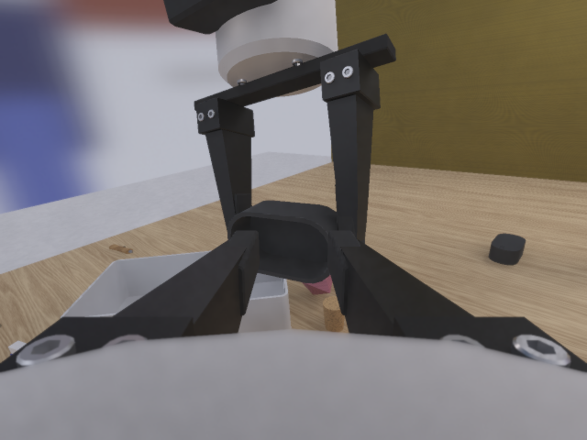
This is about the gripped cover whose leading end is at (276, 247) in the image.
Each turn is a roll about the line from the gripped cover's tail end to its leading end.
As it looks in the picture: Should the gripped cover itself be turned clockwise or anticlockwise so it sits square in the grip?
Anticlockwise
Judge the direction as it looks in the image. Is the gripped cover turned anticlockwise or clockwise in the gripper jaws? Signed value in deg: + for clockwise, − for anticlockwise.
10
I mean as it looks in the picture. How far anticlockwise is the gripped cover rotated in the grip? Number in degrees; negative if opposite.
-10
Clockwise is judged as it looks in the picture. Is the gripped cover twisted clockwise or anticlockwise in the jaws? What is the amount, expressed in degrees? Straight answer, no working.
Clockwise, 10 degrees
